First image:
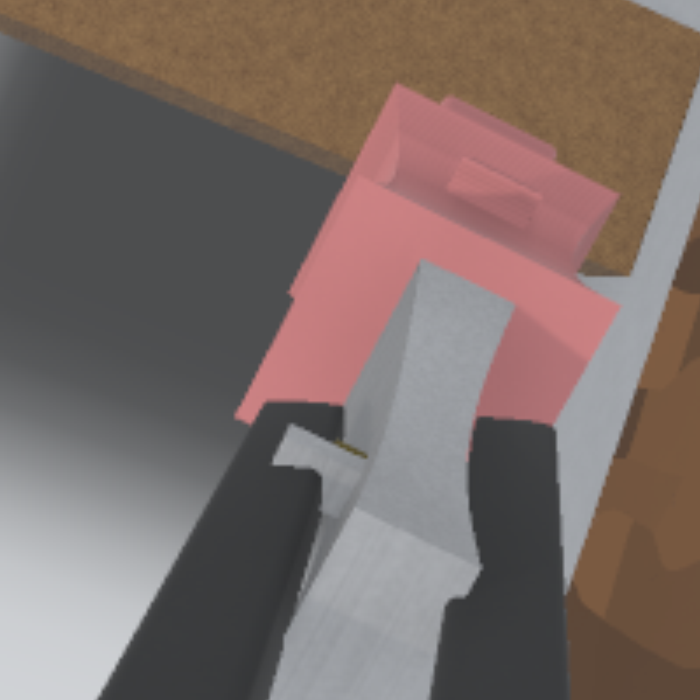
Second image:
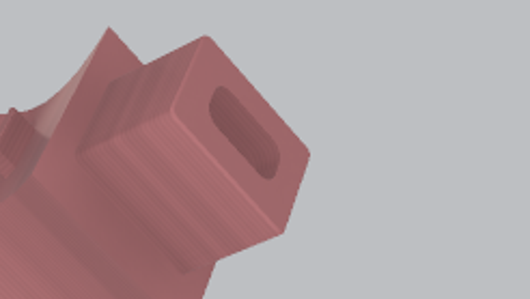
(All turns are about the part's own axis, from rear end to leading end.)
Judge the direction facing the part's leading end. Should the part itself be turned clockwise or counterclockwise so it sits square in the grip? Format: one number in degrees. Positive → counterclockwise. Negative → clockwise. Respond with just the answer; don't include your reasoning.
-23.3
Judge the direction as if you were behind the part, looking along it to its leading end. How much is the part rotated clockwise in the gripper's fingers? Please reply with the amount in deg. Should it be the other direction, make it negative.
+23.3
